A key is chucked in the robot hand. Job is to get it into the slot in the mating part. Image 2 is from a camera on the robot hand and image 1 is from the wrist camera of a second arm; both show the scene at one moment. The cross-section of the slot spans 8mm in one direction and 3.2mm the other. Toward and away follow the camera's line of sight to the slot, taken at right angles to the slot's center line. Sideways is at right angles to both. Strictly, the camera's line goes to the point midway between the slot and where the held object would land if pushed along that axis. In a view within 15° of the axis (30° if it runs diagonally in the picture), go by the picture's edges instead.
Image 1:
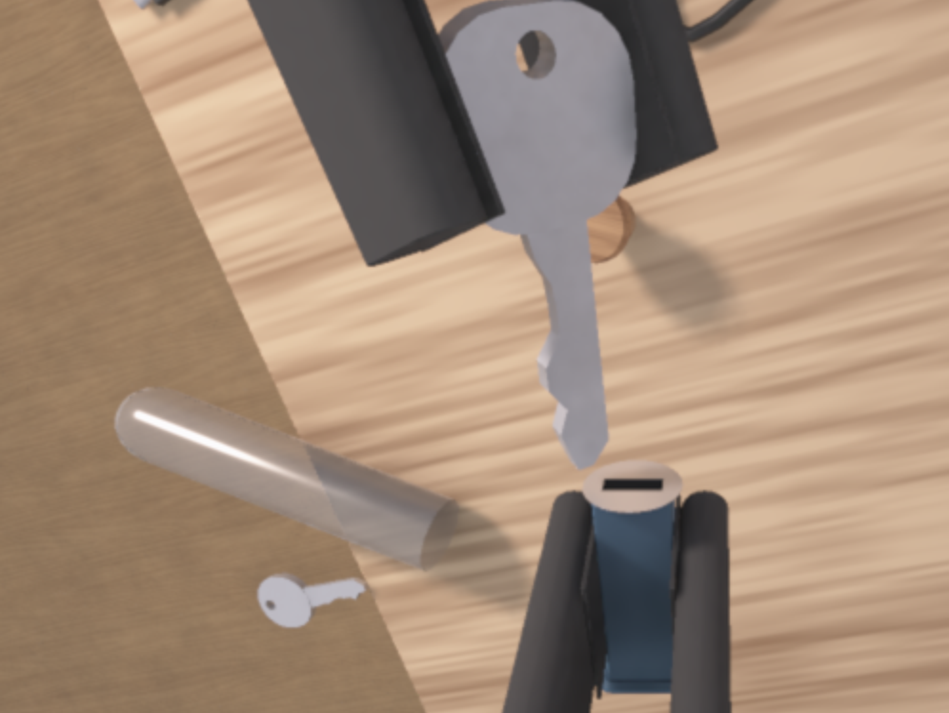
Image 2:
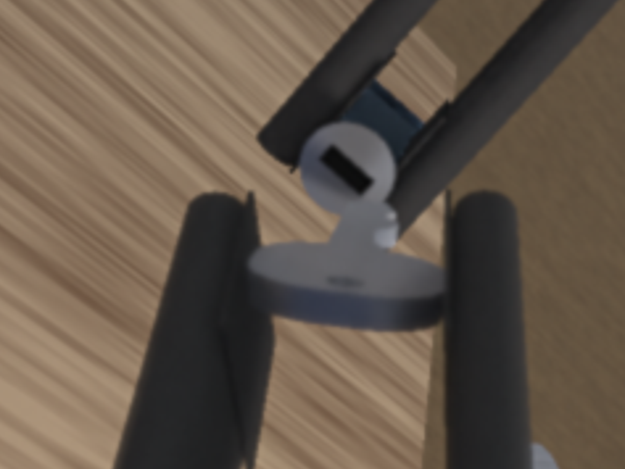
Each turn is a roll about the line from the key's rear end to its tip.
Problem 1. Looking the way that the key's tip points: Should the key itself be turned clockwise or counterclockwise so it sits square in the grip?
counterclockwise

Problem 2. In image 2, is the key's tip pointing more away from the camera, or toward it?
away

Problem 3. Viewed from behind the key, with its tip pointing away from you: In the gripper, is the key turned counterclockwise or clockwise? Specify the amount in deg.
8 degrees clockwise

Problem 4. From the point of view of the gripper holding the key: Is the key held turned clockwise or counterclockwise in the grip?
clockwise
